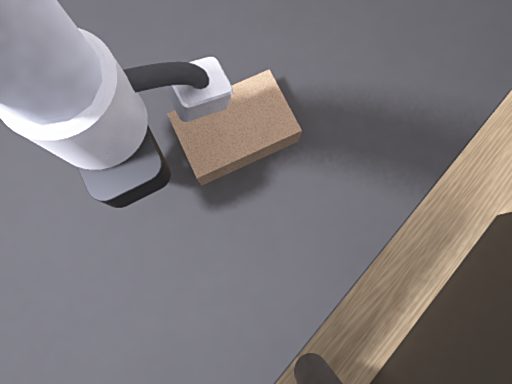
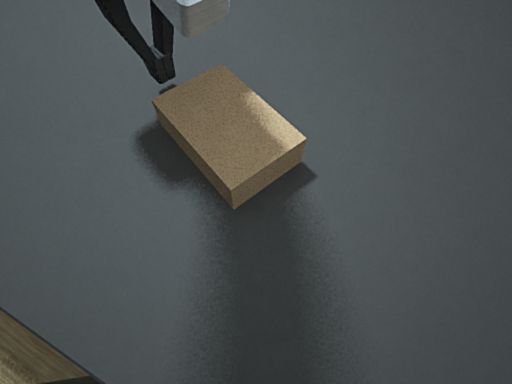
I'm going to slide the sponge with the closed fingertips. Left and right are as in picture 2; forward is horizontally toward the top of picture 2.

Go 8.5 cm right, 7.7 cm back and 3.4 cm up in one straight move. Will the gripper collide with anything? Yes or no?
Yes
